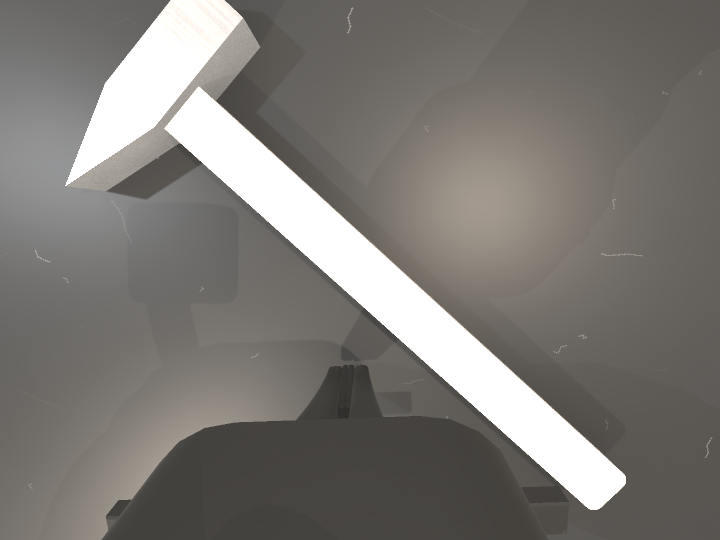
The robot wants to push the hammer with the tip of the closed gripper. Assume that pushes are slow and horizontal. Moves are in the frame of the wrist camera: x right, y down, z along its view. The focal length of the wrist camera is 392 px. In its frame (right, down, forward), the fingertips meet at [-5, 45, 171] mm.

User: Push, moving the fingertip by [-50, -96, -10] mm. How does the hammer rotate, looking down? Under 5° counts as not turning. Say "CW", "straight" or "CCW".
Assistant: CCW

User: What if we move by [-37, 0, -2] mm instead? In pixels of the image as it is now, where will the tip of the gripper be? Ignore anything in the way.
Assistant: [262, 374]

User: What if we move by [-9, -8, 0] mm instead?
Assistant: [328, 353]

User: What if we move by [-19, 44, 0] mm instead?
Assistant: [304, 473]
